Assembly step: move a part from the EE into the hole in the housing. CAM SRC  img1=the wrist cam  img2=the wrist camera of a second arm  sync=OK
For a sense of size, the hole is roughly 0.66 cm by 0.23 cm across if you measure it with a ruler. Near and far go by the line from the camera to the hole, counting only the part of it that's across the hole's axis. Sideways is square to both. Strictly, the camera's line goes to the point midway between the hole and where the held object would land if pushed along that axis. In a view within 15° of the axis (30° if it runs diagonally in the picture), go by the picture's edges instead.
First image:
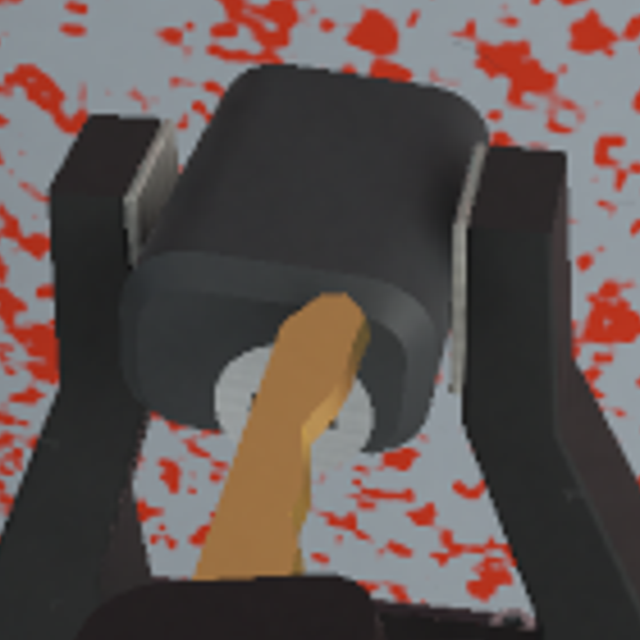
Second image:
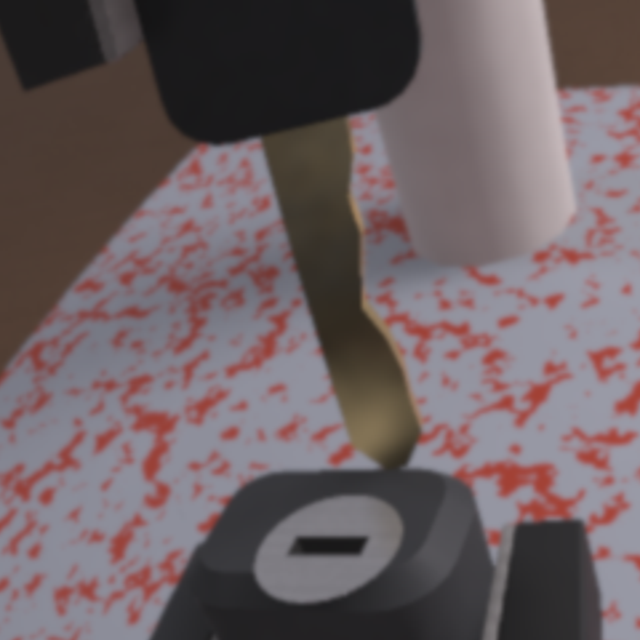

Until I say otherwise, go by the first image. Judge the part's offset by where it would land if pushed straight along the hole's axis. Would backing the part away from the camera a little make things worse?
No
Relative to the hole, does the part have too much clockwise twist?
No.
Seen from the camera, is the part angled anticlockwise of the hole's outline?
Yes
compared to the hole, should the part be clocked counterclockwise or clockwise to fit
clockwise
